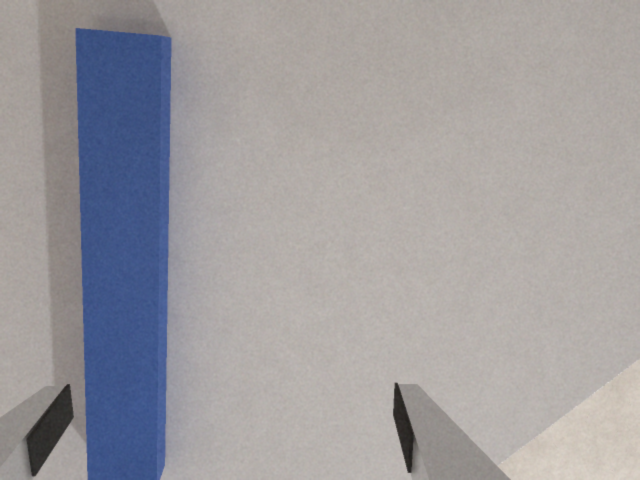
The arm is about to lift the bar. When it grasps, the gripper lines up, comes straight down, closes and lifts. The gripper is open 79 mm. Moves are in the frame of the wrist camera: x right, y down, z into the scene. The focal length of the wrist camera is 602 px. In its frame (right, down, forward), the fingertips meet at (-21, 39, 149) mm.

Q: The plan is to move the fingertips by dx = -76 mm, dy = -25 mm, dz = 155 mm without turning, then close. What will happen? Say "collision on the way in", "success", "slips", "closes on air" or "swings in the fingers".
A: success
